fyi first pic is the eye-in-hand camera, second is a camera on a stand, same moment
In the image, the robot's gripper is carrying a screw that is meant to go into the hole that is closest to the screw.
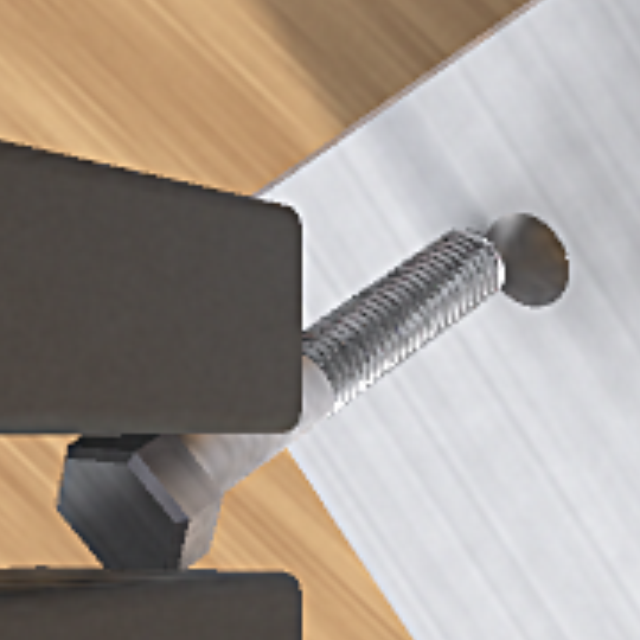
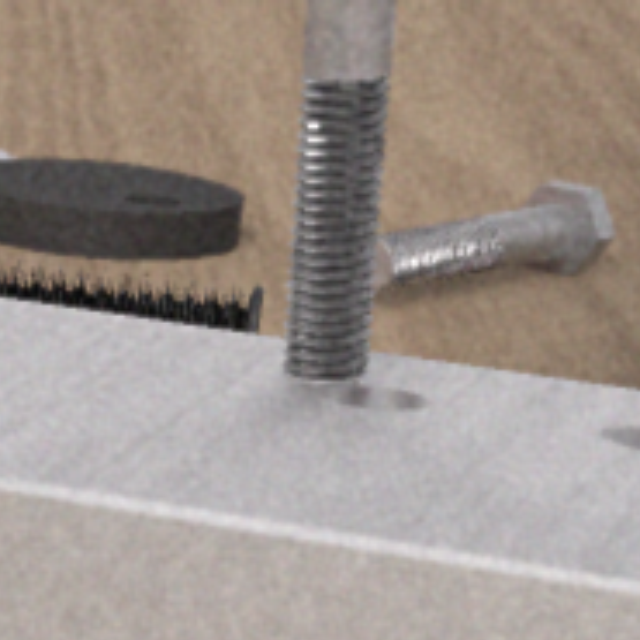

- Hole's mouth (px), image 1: (526, 260)
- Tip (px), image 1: (472, 261)
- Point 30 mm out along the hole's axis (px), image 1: (100, 467)
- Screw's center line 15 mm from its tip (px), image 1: (289, 392)
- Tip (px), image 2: (324, 375)
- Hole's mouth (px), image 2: (374, 397)
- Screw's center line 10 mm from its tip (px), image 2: (339, 164)
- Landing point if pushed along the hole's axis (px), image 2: (323, 383)
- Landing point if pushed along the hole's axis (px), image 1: (477, 259)
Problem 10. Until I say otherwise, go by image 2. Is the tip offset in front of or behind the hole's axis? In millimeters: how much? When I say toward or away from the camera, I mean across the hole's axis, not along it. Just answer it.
2 mm behind
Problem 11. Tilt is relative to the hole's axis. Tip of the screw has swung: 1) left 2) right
2
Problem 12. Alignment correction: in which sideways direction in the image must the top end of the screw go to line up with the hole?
Right
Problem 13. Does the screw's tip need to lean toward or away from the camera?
It needs to lean toward the camera.
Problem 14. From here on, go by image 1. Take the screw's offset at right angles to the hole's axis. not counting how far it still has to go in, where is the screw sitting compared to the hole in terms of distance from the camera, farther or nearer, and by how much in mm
farther, 3 mm
